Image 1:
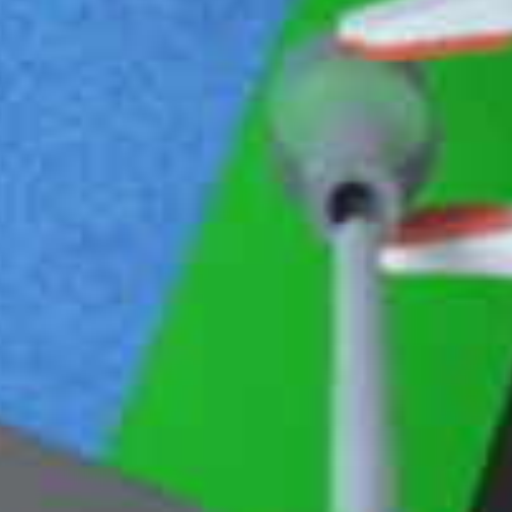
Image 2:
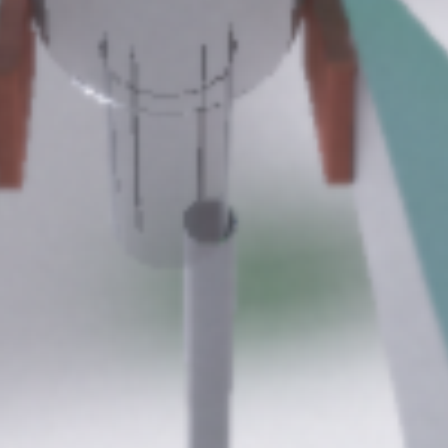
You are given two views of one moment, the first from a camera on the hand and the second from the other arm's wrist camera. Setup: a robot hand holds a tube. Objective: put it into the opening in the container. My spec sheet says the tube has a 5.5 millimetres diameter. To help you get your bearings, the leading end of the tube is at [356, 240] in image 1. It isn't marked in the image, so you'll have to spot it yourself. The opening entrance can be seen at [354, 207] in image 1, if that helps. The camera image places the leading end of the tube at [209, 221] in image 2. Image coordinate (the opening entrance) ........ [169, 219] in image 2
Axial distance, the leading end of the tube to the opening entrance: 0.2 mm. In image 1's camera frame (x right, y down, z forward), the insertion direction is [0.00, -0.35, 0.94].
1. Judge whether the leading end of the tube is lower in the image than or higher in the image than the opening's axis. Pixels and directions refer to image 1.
Lower

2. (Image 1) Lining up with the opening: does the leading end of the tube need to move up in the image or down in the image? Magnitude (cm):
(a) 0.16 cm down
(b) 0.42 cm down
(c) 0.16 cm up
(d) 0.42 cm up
d
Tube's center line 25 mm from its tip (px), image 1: [358, 298]
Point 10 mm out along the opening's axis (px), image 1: [354, 227]
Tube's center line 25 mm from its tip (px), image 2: [208, 335]
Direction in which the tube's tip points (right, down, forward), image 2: [-0.04, -0.65, -0.76]
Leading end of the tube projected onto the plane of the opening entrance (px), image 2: [209, 220]
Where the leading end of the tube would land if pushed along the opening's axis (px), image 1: [356, 240]
